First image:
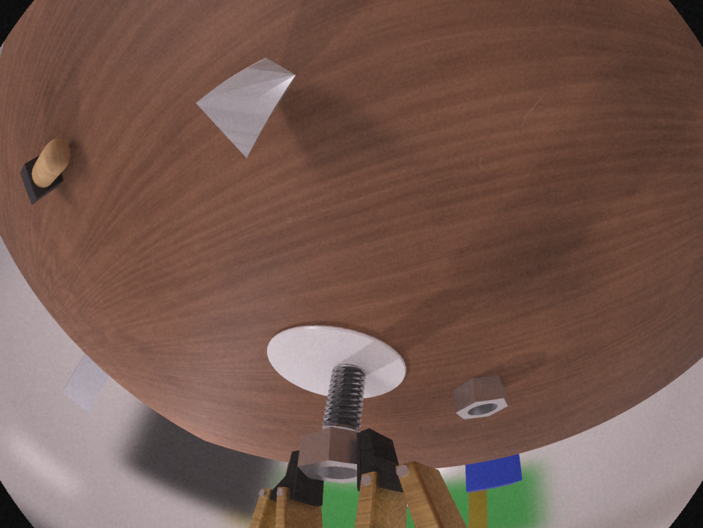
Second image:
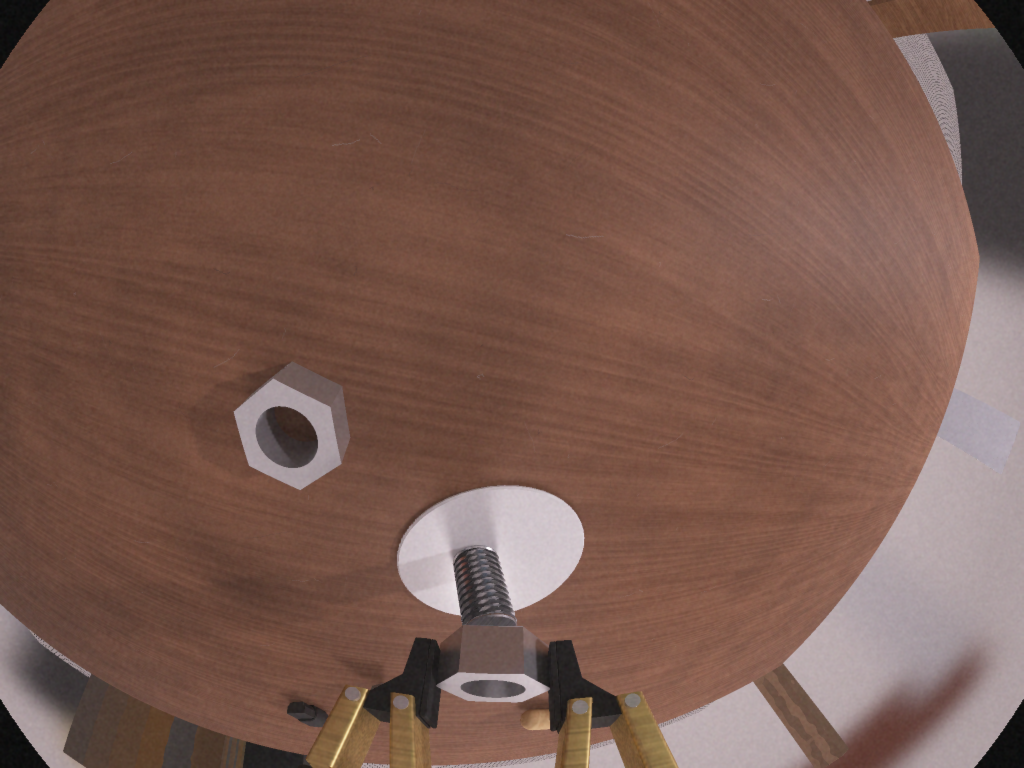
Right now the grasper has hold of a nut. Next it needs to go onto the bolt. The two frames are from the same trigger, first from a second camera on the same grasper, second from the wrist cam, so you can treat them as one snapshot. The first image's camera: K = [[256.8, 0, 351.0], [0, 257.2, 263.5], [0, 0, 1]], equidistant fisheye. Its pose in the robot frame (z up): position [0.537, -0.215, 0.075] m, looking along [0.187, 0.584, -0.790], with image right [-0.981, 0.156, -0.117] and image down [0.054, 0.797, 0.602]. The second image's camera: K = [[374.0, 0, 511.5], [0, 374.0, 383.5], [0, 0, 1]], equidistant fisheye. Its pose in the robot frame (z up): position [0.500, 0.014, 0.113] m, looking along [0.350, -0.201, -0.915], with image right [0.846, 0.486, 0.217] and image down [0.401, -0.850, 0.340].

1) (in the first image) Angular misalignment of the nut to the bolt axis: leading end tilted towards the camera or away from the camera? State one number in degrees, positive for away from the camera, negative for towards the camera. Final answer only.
12
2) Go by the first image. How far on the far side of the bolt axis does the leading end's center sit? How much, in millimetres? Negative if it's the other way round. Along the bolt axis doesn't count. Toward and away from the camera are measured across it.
0
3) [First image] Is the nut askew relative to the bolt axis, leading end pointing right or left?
left
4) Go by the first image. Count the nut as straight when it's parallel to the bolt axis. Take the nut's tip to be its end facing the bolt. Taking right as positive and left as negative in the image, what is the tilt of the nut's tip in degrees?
-6°
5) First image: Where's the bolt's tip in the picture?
(340, 431)
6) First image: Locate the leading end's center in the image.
(338, 442)
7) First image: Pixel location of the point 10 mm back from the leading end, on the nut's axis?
(337, 460)
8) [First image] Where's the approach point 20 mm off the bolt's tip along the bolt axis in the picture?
(334, 467)
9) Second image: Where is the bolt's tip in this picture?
(490, 630)
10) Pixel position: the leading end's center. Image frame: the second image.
(494, 645)
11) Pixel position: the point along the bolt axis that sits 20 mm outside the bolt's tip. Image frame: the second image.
(502, 677)
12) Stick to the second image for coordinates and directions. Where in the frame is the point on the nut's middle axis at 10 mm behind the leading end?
(493, 670)
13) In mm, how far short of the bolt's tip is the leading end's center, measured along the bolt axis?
6 mm
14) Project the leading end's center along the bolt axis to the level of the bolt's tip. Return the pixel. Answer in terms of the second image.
(490, 630)
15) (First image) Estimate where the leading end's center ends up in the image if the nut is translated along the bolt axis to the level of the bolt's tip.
(340, 431)
